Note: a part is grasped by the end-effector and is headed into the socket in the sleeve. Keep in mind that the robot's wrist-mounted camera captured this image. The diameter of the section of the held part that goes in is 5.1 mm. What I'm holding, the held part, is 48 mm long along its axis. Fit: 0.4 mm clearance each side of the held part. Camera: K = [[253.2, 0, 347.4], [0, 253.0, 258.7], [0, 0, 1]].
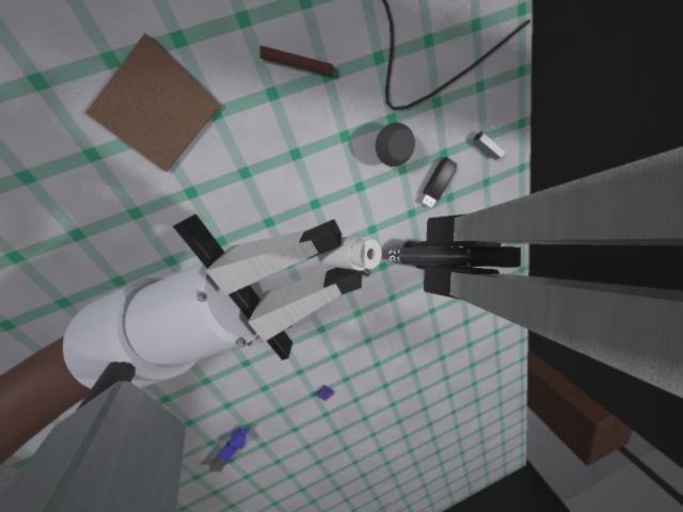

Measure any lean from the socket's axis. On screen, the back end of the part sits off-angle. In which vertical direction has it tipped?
Up
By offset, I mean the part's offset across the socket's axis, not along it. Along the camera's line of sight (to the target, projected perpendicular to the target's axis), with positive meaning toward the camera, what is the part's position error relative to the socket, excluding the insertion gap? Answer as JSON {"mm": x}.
{"mm": 1.6}
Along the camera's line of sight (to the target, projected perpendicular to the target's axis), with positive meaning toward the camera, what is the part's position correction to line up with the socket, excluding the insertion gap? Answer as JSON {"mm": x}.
{"mm": -1.6}
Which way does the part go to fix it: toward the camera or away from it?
Away from the camera, 1.6 mm.
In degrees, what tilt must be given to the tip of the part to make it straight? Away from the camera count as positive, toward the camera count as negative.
+18°
